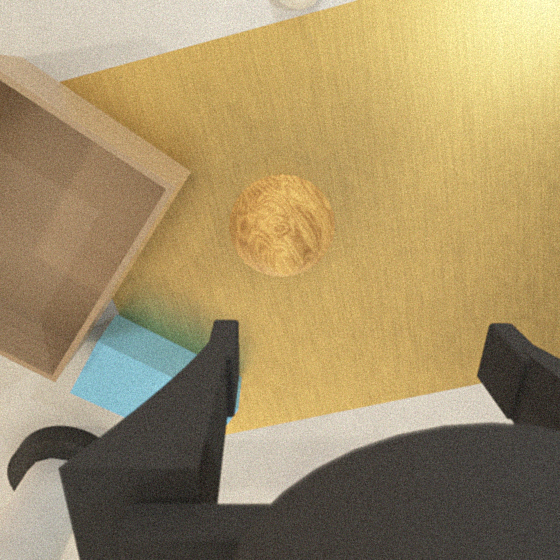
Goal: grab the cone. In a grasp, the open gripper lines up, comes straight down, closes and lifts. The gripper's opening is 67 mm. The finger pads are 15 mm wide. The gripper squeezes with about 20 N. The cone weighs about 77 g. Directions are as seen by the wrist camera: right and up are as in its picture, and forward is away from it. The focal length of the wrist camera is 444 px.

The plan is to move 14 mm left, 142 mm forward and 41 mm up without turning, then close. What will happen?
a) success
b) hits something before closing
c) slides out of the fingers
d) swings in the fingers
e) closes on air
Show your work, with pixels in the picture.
Open fingertips: [237, 242] and [349, 244]
Their height above the table: 56 mm
Way in: clear.
The fingers overlap it by 19 mm from their tips.
Width at the pads: 26 mm
Once gripped, the pads press on it about 25° from head-on.
Weight: about 77 g
Center of mass: [282, 237], 6 mm horizontally from the middle of where it's gripped
The pads can hold that.
Answer: a

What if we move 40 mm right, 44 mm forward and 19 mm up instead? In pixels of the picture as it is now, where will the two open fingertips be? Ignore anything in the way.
[357, 277] and [535, 280]

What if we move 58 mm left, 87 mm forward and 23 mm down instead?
[133, 367] and [276, 369]
